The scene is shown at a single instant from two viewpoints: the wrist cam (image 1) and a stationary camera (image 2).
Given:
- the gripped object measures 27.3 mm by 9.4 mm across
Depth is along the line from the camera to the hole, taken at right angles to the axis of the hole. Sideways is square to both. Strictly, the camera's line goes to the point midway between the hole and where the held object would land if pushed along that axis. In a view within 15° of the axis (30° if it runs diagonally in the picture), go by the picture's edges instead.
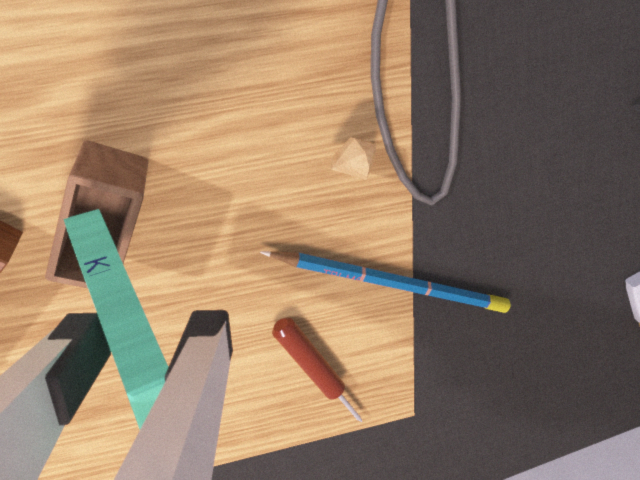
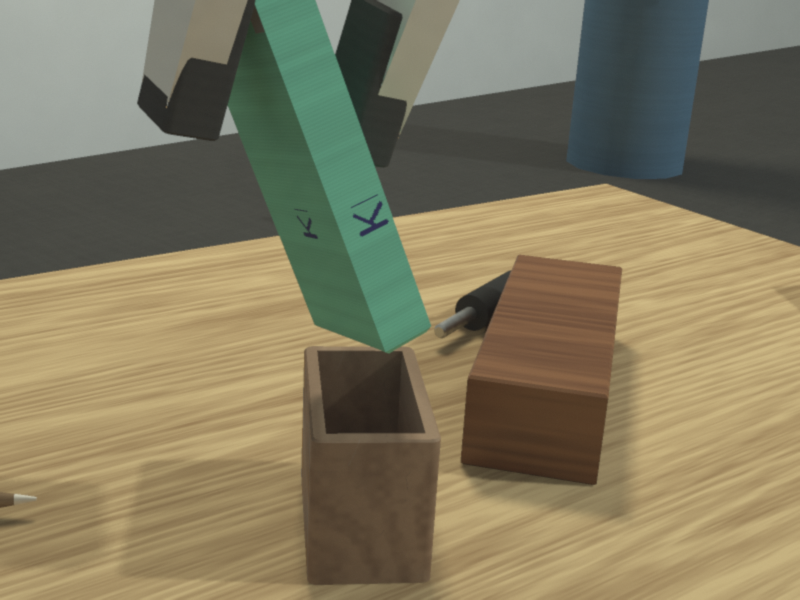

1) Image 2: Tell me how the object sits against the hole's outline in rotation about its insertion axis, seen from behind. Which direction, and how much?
Counterclockwise, 24.9 degrees

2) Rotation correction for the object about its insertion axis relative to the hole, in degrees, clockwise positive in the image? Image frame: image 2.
+24.9

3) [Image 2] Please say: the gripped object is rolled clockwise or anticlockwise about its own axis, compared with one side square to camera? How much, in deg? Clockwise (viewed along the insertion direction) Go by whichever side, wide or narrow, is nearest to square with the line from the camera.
anticlockwise, 22.4°

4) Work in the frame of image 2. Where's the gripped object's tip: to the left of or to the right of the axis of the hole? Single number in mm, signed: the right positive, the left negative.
0.3

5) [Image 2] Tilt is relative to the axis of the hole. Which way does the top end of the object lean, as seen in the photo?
Left

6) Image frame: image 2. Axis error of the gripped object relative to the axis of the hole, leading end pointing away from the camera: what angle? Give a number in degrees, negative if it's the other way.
-0.7

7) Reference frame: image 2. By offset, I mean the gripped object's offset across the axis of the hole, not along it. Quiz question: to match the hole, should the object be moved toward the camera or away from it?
Away from it

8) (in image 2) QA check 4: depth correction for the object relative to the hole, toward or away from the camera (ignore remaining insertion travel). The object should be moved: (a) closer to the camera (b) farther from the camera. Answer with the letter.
b
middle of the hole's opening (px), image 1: [93, 238]
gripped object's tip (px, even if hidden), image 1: [91, 247]
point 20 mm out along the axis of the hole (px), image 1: [83, 274]
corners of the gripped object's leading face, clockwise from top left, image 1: [66, 218], [95, 210], [114, 273], [88, 281]
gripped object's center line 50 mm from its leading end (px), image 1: [144, 378]
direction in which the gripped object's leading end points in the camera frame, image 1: [-0.51, -0.61, 0.61]
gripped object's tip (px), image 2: [371, 330]
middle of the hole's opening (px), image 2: [367, 388]
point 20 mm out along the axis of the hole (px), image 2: [372, 288]
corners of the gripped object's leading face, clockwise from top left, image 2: [322, 328], [356, 309], [426, 332], [389, 353]
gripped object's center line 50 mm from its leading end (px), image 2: [268, 57]
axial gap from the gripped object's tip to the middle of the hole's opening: 14.2 mm
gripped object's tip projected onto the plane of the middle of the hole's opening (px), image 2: [368, 402]
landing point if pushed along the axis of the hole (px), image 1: [98, 223]

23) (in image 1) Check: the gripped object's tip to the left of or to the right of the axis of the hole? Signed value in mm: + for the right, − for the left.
0.3

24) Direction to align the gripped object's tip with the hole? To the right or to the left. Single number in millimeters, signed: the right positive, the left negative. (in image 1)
-0.3

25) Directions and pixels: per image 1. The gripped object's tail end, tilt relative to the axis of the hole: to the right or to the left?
right

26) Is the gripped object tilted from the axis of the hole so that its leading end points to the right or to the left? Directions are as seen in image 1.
left
